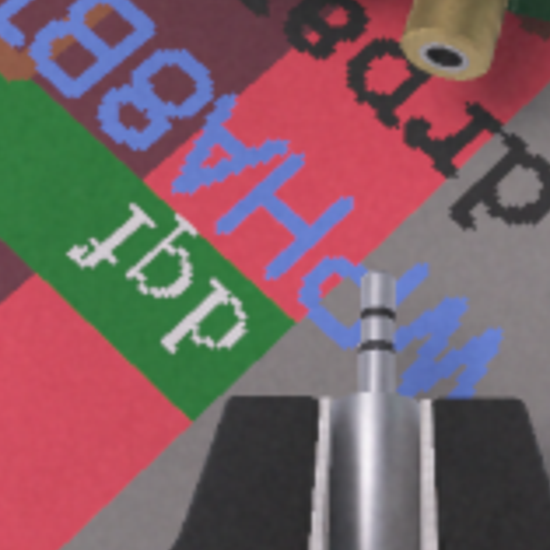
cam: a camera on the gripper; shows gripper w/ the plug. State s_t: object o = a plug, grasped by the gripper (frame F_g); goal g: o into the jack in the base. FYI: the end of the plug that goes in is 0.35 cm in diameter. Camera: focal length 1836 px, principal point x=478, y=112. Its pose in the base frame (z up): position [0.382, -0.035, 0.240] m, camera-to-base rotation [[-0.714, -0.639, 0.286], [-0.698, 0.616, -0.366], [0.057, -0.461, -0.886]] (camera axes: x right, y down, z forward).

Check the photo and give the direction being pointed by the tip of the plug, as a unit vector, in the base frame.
[0.71, -0.71, 0.02]
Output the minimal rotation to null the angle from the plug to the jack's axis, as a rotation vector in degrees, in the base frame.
[1, 1, -15]
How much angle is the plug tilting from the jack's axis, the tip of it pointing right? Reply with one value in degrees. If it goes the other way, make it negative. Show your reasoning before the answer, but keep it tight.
Tip at x=378, y=274
20 mm back along its center line: x=375, y=465
If it were straight, that would be at x=322, y=457
The difference has a component of 52.6 px right
At about 10.23 px/mm, that's 52.6 / 10.23 = 5.1 mm
Its rear end leans asin(5.1 / 20) = 15° that way, so its tip points left
Answer: -15
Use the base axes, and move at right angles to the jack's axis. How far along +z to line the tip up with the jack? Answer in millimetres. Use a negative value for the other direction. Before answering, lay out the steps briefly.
Move right ≈ 0.0 mm, along [-0.86, -0.50, -0.10]
Move to the far side ≈ 0.0 mm, along [0.09, 0.05, -0.99]
z: 0.0 × -0.1 + 0.0 × -0.99 = 0.0 mm
Answer: 0.0
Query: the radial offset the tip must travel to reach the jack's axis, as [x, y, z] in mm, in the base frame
[0.0, 0.0, 0.0]
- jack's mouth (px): x=444, y=57
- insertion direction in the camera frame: [0.25, -0.85, 0.46]
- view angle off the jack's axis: 61°
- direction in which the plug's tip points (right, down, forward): [-0.01, -0.90, 0.44]
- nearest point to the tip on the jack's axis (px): x=378, y=274
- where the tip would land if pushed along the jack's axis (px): x=444, y=57
